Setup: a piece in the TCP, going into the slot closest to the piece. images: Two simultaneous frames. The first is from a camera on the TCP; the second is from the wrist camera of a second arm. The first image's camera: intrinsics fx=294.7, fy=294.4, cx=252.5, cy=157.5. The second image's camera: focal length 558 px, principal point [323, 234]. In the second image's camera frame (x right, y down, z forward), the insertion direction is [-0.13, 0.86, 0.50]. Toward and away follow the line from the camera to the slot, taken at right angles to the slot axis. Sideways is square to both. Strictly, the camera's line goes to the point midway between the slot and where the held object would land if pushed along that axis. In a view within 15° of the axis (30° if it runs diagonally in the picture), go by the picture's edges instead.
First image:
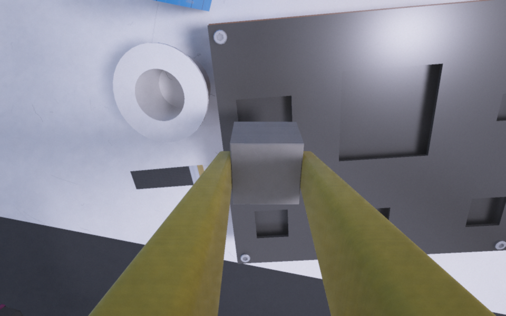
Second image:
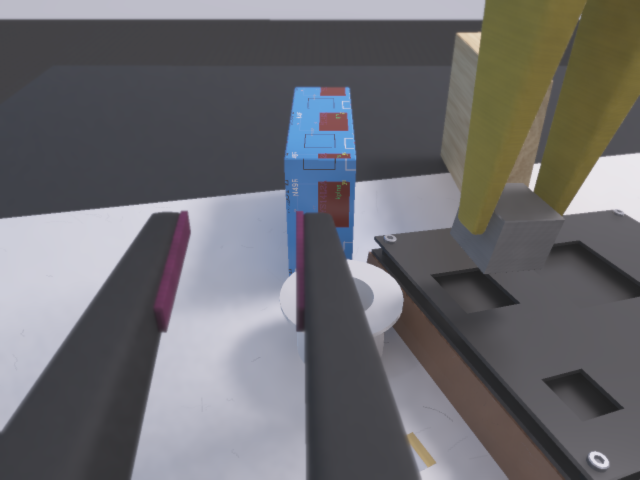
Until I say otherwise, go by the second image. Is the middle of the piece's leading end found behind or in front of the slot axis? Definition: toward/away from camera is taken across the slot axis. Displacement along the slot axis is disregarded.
In front

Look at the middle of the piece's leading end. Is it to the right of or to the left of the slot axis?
Right

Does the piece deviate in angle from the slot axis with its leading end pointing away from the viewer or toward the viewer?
Away

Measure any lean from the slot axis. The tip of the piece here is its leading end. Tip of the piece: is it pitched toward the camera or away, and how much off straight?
Away, 3°

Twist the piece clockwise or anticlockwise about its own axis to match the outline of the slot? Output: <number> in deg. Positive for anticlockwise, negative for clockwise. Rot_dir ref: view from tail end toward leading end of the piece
5
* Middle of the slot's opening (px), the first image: [265, 124]
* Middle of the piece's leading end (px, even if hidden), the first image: [264, 149]
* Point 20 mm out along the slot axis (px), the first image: [266, 136]
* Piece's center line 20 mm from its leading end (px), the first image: [265, 170]
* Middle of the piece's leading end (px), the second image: [494, 251]
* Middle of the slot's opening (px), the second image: [474, 288]
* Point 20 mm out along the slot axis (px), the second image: [487, 249]
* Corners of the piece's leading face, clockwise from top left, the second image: [450, 234], [503, 231], [539, 269], [484, 274]
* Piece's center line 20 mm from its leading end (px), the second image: [511, 210]
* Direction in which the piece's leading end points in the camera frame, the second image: [-0.15, 0.82, 0.55]
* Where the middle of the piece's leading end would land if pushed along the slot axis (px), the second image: [479, 296]
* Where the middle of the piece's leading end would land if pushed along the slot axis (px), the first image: [263, 134]
